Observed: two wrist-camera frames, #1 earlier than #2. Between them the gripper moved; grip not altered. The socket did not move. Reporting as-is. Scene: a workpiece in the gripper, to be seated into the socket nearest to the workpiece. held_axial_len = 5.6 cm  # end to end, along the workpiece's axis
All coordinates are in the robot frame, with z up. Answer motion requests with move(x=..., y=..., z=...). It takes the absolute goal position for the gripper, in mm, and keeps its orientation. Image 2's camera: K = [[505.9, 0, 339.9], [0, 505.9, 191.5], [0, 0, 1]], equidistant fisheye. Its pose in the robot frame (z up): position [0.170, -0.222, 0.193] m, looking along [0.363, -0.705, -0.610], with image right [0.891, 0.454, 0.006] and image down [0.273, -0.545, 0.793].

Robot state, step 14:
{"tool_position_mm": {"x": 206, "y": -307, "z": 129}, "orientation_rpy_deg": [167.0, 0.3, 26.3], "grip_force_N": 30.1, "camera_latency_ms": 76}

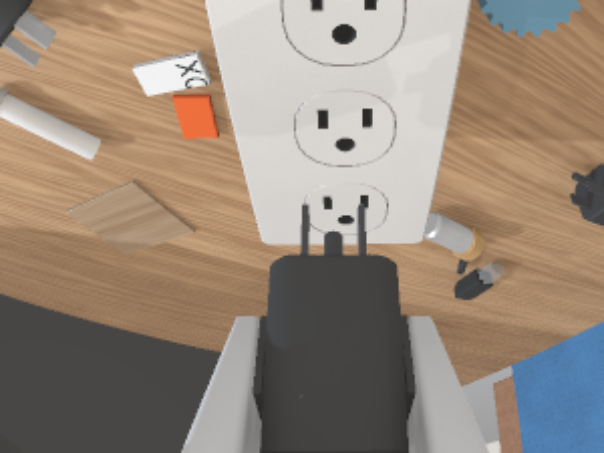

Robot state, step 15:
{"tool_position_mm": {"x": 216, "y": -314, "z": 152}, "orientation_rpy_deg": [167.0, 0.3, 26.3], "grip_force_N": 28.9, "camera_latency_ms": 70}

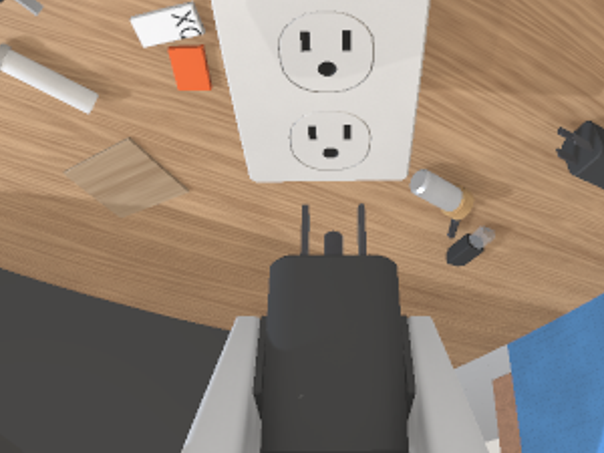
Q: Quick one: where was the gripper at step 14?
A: {"x": 206, "y": -307, "z": 129}

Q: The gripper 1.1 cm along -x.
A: move(x=205, y=-314, z=152)
